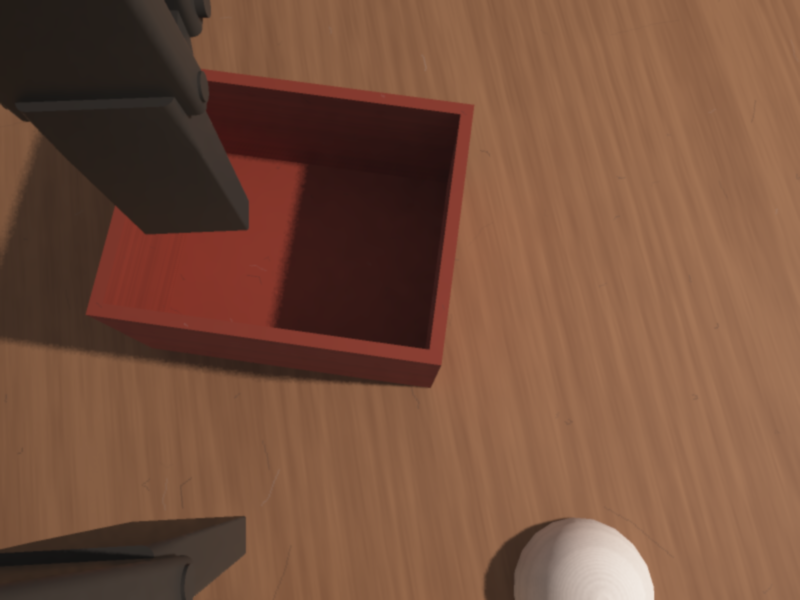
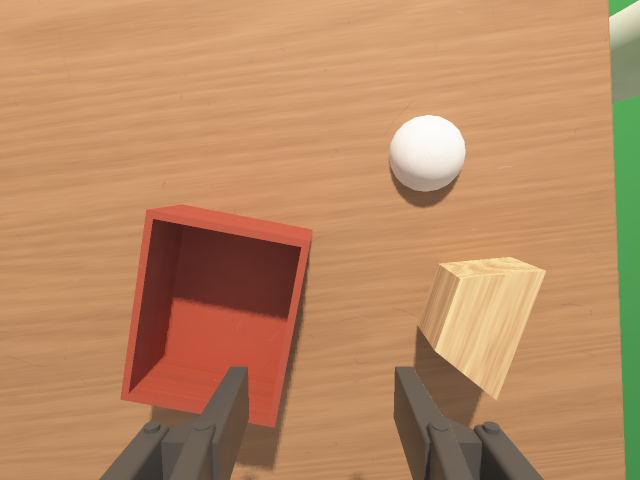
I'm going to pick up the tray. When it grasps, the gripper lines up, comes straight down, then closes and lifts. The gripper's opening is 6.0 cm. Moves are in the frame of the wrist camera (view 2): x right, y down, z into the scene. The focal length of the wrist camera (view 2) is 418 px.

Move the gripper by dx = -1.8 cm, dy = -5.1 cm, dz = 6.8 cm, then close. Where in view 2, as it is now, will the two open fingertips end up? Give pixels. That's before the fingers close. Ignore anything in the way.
(238, 260) and (342, 260)

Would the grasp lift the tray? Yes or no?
Yes
